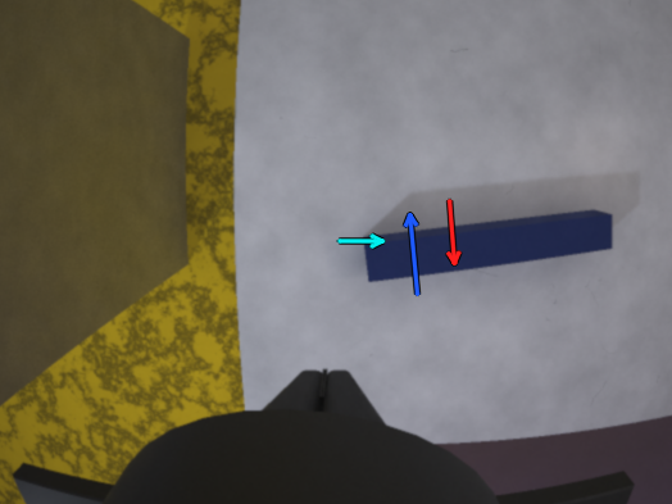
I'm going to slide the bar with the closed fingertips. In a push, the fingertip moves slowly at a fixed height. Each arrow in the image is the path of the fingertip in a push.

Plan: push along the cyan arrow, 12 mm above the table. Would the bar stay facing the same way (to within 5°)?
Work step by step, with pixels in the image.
The push goes from [339, 241] to [382, 241].
In the image, it goes mostly right.
The center of mass is at [494, 242].
The push's line passes through the center of mass.
Pushing right, through the center of mass, slides it with almost no turn.
Answer: Yes.
